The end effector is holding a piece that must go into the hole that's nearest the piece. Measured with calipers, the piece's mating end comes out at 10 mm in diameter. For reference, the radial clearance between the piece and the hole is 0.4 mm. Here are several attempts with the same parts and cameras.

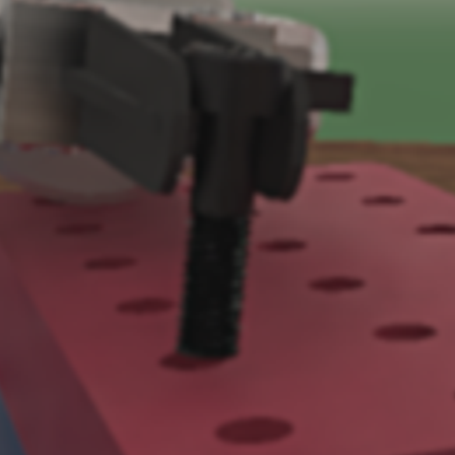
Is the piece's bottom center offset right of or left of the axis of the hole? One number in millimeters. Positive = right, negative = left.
2.0
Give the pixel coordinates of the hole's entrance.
[193, 359]
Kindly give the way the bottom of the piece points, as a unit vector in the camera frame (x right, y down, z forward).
[-0.12, 0.99, 0.11]

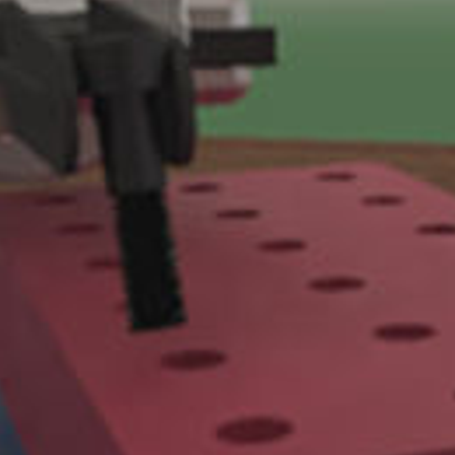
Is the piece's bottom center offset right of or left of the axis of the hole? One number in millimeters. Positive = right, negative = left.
-5.0
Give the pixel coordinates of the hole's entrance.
[193, 359]
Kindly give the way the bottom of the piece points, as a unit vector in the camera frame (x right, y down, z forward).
[0.13, 0.99, 0.07]

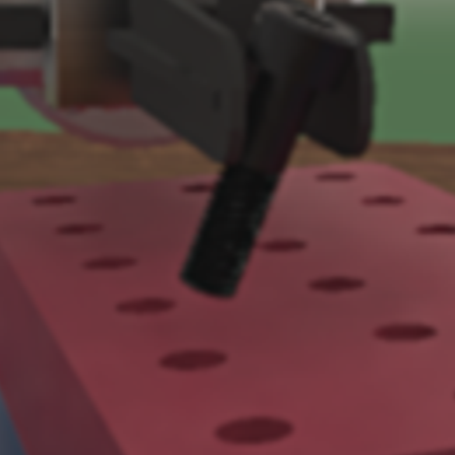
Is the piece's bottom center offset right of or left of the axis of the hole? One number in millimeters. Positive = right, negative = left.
2.5
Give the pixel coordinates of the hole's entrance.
[193, 359]
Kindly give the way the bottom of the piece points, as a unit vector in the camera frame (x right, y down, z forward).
[-0.39, 0.90, 0.18]

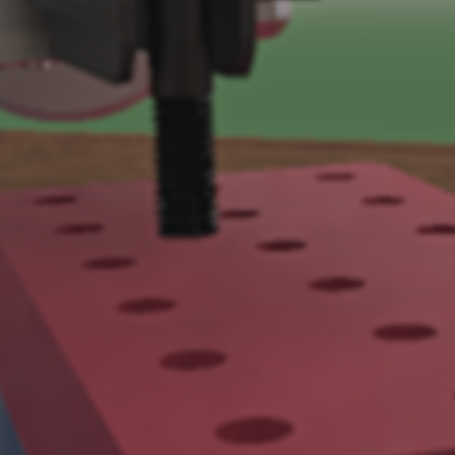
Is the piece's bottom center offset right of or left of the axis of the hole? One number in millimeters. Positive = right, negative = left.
0.0
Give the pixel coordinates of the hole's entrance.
[193, 359]
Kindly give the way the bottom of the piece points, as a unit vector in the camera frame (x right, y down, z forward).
[0.01, 0.99, 0.17]

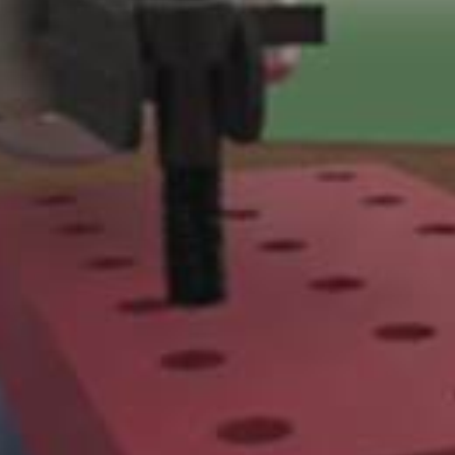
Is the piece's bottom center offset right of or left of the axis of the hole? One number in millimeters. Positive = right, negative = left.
0.8
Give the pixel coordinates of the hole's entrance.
[193, 359]
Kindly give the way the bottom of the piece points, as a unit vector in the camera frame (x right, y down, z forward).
[0.01, 0.99, 0.17]

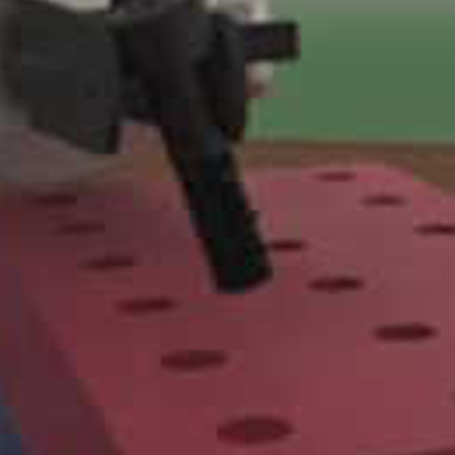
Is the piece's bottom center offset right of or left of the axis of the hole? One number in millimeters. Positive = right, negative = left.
8.4
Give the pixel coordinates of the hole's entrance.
[193, 359]
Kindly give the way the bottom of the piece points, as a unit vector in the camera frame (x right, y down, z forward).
[0.27, 0.92, 0.28]
